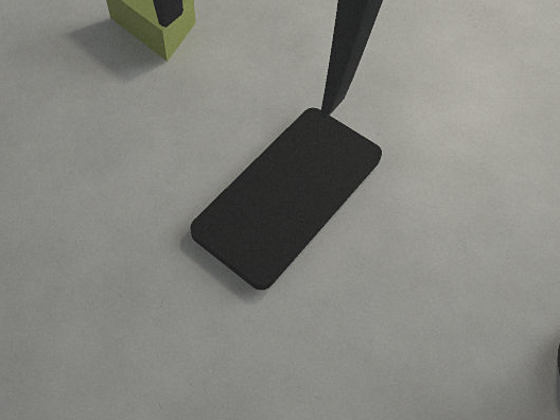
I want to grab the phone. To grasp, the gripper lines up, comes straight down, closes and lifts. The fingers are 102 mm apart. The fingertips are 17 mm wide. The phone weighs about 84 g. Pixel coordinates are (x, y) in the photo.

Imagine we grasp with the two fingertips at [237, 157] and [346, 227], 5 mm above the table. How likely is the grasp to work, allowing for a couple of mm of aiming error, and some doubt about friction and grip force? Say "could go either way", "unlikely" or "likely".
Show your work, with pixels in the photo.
Way in: clear.
The fingers overlap it by 4 mm from their tips.
Width at the pads: 74 mm
Once gripped, the pads press on it head-on.
Weight: about 84 g
Center of mass: [289, 191], 0 mm horizontally from the middle of where it's gripped
The pads can hold that.
Answer: likely
